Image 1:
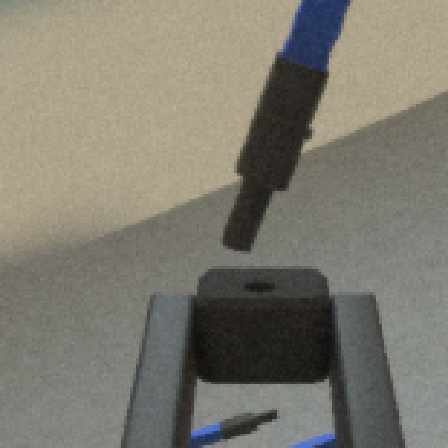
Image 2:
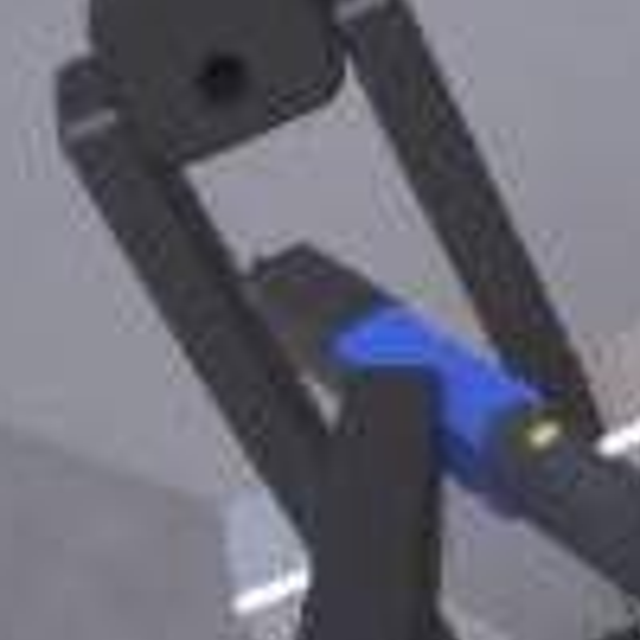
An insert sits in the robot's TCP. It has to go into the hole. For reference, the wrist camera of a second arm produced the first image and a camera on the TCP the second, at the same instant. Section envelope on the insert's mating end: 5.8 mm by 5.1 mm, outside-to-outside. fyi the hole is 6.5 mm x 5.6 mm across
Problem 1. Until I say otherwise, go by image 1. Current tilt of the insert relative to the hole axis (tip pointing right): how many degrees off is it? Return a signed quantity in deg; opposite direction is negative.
-19.7
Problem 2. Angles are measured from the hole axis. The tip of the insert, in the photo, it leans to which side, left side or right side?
left
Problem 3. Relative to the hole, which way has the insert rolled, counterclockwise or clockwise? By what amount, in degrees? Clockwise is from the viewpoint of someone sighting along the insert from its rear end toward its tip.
Unclear from this view: probably between 5.0° clockwise and 25.0° counterclockwise. A closer look or another angle would help.
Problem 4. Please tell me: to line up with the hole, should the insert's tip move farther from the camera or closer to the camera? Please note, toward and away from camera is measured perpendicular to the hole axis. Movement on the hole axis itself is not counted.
Farther
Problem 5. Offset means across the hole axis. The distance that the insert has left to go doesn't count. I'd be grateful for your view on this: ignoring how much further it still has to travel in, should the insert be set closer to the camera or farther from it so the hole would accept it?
farther
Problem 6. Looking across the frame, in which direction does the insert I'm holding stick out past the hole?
To the left.
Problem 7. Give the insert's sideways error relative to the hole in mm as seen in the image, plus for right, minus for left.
-4.1 mm
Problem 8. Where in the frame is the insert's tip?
(235, 246)
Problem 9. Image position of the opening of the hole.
(259, 287)
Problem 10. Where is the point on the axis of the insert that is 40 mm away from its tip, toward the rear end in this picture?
(321, 10)
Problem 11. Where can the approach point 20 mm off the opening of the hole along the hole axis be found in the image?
(259, 179)
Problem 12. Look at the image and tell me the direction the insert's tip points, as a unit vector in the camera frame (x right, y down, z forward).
[-0.34, 0.94, 0.08]
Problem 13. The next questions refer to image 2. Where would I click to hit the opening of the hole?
(224, 81)
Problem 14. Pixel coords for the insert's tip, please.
(266, 278)
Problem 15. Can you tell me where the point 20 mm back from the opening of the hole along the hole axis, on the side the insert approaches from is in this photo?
(227, 144)
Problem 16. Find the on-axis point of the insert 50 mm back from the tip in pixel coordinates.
(469, 421)
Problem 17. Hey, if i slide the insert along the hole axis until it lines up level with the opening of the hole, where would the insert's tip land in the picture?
(262, 233)
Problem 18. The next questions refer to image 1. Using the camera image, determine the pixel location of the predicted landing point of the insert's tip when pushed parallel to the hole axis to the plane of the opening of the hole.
(236, 319)
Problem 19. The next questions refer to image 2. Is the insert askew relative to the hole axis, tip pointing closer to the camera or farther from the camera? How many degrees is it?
Farther, 6.8°
